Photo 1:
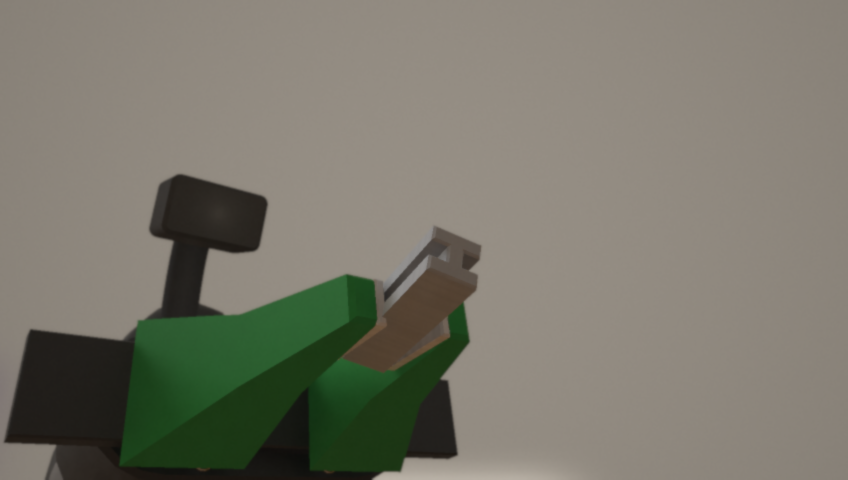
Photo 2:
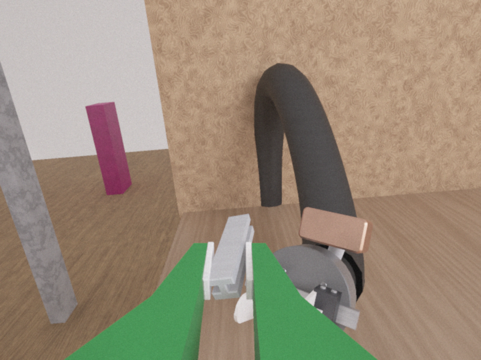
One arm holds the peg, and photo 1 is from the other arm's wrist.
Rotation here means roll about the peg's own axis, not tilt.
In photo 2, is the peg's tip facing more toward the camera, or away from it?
Away
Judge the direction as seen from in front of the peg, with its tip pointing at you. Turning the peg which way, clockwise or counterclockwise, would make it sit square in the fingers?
Counterclockwise
